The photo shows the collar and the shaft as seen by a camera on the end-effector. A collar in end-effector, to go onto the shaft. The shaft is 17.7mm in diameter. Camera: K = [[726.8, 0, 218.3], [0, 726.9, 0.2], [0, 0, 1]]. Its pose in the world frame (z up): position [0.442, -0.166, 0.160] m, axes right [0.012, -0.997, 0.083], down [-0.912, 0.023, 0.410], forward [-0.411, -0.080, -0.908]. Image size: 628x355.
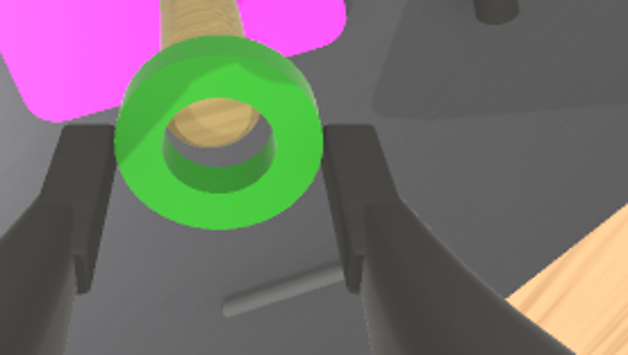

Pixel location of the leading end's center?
(218, 122)
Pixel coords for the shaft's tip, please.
(212, 113)
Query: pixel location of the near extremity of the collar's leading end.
(206, 34)
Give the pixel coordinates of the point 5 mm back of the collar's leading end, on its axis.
(218, 139)
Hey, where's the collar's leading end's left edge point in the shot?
(121, 132)
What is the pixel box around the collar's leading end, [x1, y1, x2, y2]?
[120, 34, 317, 201]
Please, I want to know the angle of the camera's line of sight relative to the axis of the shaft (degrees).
33°
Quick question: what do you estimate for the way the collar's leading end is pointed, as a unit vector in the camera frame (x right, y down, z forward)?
[0.00, -0.40, 0.91]
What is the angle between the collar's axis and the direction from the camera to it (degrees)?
33°
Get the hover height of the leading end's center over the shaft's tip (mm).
1.5 mm
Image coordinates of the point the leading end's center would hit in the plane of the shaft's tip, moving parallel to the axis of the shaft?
(218, 117)
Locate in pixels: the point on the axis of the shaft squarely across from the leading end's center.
(213, 118)
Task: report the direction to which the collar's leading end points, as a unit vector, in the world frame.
[-0.01, -0.08, -1.00]
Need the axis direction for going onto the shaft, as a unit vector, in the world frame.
[0.00, 0.00, -1.00]
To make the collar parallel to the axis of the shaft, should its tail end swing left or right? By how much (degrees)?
Right, 5°
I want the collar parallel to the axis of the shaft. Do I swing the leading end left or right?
Left
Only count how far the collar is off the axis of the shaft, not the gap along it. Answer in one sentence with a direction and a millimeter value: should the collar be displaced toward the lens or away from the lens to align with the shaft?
It should be displaced 1.1 mm toward the lens.
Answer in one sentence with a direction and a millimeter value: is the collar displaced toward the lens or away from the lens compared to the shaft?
It is displaced 1.1 mm away from the lens.
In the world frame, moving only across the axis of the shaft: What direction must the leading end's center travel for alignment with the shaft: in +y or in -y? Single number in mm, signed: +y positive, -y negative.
0.9
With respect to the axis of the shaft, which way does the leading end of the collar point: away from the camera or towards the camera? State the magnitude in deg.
Away, 1°
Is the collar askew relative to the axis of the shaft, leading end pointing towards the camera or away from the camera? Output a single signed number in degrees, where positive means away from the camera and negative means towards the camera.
1
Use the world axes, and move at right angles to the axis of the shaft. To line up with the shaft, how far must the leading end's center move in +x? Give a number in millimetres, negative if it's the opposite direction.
1.0
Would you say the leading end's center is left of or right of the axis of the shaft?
Right
